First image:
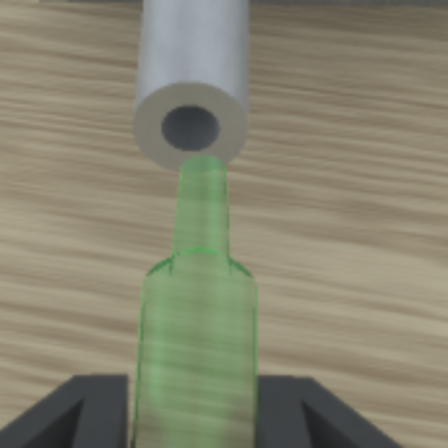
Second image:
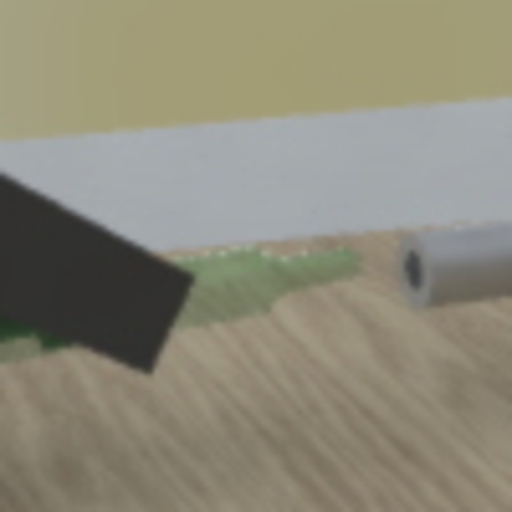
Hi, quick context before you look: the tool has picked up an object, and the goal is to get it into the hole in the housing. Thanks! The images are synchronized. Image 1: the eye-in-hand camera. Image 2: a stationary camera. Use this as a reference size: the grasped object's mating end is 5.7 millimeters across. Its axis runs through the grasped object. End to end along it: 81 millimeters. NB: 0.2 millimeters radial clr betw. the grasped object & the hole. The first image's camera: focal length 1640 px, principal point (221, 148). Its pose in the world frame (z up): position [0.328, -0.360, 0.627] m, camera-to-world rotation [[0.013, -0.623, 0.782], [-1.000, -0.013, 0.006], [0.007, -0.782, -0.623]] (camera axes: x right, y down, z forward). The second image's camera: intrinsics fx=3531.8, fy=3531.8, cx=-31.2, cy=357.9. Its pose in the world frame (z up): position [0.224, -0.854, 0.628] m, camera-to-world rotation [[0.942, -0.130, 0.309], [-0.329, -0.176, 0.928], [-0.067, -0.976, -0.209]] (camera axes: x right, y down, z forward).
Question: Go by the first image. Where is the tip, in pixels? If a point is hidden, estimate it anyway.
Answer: (203, 172)

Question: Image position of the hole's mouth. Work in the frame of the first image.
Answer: (190, 128)

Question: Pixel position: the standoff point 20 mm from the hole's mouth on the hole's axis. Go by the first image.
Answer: (184, 255)

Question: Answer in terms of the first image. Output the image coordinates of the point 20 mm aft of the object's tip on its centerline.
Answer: (198, 319)

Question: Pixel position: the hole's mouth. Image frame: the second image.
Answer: (414, 271)

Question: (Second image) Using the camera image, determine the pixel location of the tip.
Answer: (355, 262)

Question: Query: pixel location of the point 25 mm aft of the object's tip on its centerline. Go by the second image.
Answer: (208, 289)

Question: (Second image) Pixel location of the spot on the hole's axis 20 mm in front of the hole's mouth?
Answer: (299, 286)

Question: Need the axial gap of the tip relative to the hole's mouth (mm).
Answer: 11.0

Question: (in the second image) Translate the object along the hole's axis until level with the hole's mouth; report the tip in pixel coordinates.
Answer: (418, 253)

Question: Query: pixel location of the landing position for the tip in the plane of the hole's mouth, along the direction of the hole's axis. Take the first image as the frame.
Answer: (206, 105)

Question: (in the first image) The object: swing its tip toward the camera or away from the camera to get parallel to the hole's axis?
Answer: away

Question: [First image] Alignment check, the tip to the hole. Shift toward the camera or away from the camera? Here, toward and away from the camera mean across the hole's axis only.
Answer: away

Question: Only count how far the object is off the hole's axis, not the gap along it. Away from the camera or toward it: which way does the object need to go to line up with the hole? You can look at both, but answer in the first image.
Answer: away

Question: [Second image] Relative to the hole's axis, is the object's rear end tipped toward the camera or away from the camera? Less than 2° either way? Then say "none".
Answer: none

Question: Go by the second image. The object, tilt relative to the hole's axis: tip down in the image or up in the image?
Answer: up

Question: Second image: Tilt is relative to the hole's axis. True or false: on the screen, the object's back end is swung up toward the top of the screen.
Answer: False
